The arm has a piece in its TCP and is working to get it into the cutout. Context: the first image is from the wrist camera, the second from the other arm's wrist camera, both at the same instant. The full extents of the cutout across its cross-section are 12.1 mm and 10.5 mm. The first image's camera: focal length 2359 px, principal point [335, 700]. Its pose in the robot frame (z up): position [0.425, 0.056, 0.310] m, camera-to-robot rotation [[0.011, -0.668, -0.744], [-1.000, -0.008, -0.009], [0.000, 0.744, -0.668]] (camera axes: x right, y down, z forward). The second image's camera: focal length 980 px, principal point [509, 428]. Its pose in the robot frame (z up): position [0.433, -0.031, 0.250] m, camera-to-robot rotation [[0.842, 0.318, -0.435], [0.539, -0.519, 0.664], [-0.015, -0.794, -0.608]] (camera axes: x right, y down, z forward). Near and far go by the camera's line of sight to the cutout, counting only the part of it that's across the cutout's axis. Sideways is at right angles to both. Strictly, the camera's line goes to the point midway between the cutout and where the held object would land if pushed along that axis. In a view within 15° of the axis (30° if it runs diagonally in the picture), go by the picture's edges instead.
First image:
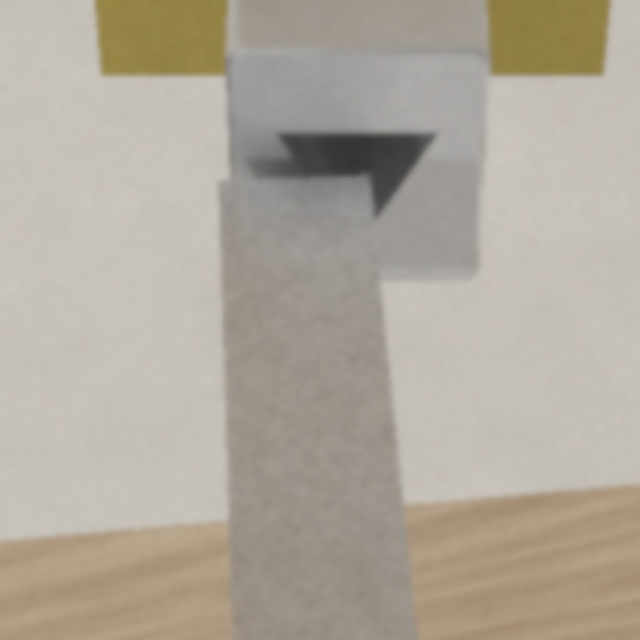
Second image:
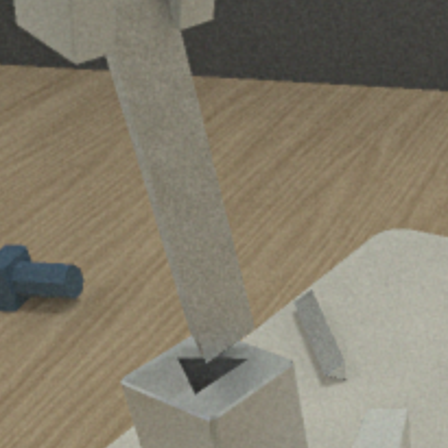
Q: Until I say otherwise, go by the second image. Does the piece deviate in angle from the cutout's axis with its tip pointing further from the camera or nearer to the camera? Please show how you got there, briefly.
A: If it were straight, the piece would be seen about 59° from end-on
It's seen about 58° from end-on
Its back end leans 59 - 58 = 1° nearer to the camera, so its tip points further from the camera
So: Further
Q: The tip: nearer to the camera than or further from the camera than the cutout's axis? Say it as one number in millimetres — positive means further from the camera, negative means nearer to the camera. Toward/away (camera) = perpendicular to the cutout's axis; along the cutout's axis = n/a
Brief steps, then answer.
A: The second image: tip at [217, 342], cutout at [207, 369]
The first image: tip at [294, 209], cutout at [357, 172]
Let g be the gap along the axis, d the offset away from the second image's camera, and s the offset to the right in the second image
s ≈ 2.6 mm
In the second image it looks 4.0 mm out along the axis: 0.85 g + 0.53 d = 4.0
In the first image it looks -4.8 mm across the axis (right is positive): -0.62 d - 0.78 s = -4.8
Solving: g = 1.9 mm, d = 4.5 mm
So: +4.5
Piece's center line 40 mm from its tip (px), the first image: [319, 586]
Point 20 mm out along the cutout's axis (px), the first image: [358, 342]
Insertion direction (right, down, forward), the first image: [0.00, -0.74, 0.67]
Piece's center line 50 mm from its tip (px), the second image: [129, 34]
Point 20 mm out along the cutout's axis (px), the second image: [180, 259]
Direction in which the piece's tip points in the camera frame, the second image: [0.04, 0.77, 0.64]
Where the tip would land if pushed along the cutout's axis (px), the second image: [220, 352]
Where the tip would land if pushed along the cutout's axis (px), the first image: [294, 193]
